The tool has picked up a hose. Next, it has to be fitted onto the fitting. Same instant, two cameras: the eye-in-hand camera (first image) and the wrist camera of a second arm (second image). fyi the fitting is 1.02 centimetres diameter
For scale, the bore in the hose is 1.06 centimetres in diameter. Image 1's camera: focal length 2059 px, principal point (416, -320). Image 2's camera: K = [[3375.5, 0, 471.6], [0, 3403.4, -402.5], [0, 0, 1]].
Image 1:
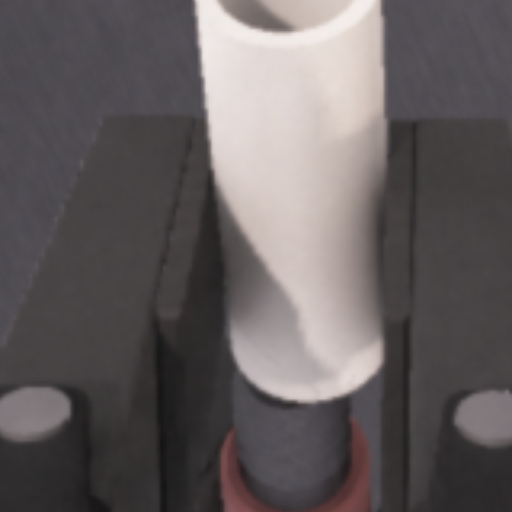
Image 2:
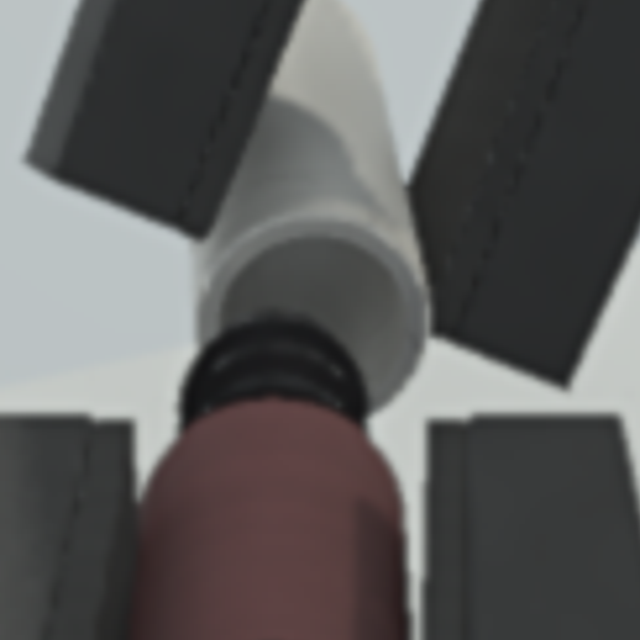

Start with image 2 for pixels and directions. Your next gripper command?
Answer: Tilt the hose's back end 2.7° to the right and 2.9° nearer to the camera, pivoting on its leading end. Move the hose 2.2 mm to the left. Then slide it straight on.
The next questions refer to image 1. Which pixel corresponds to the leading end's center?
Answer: (311, 334)
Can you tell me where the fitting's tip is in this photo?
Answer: (289, 366)
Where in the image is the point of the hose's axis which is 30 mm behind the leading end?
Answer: (294, 78)
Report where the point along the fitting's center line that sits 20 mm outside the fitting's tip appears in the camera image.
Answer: (281, 222)
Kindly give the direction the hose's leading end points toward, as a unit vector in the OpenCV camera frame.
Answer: [0.01, 0.81, 0.58]
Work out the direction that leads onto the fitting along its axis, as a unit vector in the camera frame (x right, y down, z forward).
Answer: [-0.01, 0.77, 0.64]
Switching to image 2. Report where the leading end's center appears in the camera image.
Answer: (312, 325)
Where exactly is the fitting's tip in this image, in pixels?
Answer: (273, 375)
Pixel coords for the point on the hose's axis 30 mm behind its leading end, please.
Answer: (287, 129)
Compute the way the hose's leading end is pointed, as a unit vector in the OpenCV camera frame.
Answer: [0.10, 0.21, -0.97]
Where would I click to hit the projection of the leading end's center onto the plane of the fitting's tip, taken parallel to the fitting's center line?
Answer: (313, 377)
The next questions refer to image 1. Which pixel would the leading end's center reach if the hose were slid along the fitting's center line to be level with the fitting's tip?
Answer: (313, 374)
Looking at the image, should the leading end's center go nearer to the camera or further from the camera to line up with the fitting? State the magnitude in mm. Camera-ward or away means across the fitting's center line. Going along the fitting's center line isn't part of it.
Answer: further, 1.0 mm
